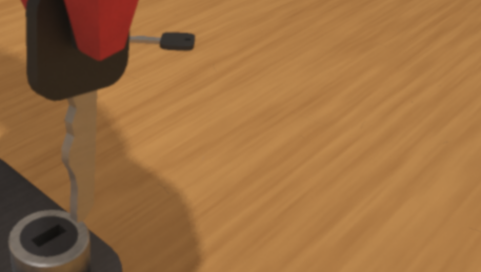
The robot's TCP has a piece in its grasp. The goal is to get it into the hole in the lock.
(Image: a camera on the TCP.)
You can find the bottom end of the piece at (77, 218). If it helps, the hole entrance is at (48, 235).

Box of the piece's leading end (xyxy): [70, 214, 84, 223]
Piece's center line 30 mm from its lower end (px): (79, 90)
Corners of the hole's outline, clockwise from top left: (30, 240), (58, 224), (67, 231), (38, 247)
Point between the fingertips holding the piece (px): (75, 38)
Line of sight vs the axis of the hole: 47.7 degrees
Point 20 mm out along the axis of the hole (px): (42, 162)
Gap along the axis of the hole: 0.5 cm
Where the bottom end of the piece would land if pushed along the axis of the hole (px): (78, 236)
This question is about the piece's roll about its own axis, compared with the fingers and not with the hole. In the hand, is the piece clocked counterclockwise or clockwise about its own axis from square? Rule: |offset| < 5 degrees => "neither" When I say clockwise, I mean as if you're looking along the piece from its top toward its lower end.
neither
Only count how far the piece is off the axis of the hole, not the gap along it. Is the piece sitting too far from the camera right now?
No
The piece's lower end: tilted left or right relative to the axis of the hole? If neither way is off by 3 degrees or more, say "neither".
Left
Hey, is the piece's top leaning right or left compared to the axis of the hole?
Right
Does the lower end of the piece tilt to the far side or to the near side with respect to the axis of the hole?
Near side
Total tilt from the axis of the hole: 8.2 degrees
